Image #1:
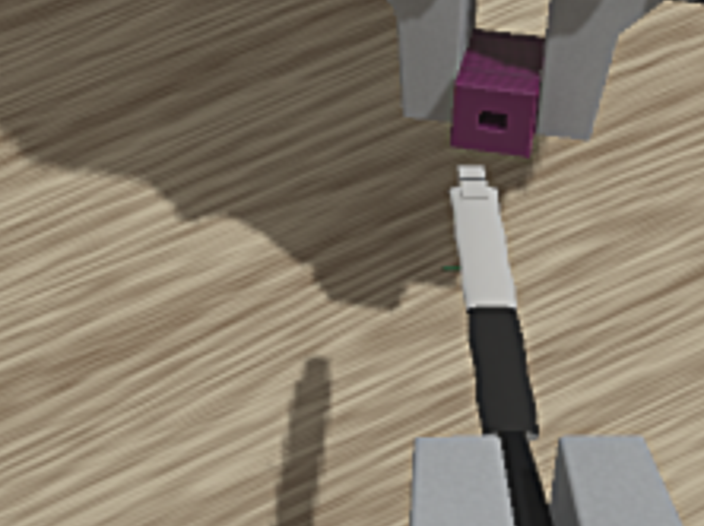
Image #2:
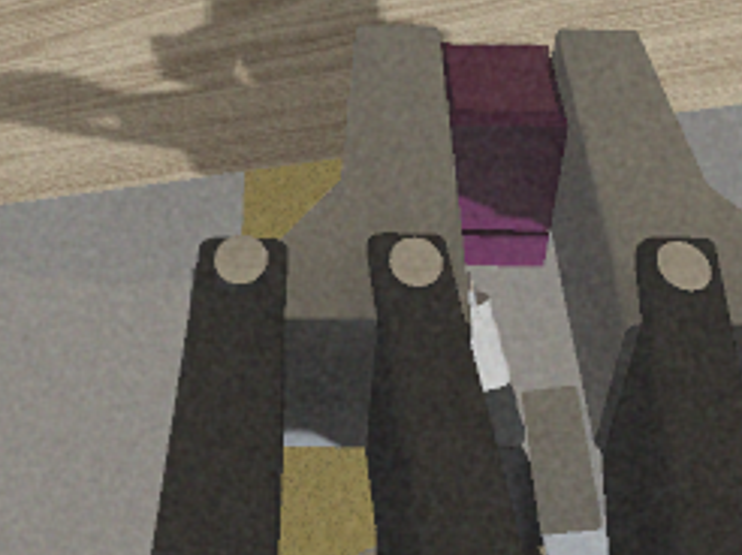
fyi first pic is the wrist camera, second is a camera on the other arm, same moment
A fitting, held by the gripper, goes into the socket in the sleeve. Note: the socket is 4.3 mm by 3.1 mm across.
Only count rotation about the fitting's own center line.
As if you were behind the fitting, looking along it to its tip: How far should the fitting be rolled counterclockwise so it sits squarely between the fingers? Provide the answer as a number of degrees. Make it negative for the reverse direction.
0.0

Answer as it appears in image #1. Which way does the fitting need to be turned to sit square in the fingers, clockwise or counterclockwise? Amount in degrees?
0.0°

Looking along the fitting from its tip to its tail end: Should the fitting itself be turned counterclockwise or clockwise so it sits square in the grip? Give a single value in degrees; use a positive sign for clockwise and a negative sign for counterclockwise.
0.0
